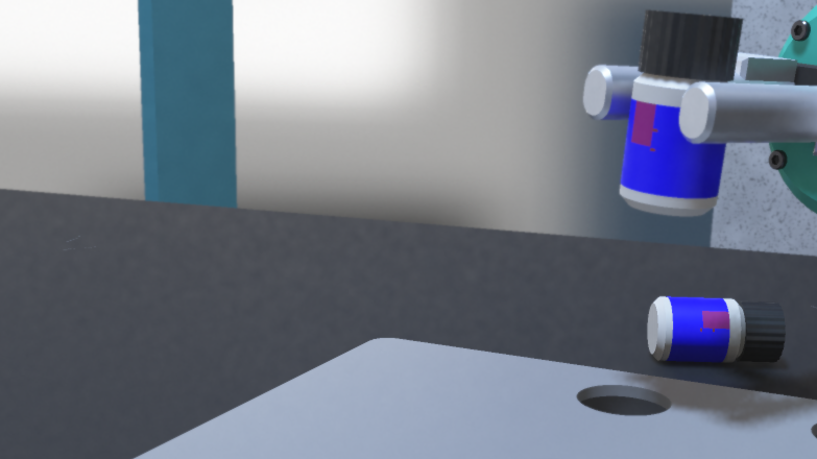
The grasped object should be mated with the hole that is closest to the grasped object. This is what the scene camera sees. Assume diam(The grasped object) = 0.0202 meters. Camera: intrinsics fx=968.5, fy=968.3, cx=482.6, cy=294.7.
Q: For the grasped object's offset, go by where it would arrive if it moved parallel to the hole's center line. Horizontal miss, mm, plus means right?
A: 6 mm

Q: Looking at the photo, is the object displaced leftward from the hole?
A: No

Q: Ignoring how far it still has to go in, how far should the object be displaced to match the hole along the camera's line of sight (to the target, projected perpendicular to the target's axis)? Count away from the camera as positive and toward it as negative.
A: +7 mm

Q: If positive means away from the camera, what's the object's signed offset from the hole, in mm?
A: -7 mm

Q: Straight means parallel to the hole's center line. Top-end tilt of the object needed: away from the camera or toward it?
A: The top end needs tilting 4° away from the camera.

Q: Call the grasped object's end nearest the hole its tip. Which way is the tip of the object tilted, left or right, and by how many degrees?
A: Left, 3 degrees

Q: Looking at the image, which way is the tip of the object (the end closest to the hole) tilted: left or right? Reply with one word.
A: left

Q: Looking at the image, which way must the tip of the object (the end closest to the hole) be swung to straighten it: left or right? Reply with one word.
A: right
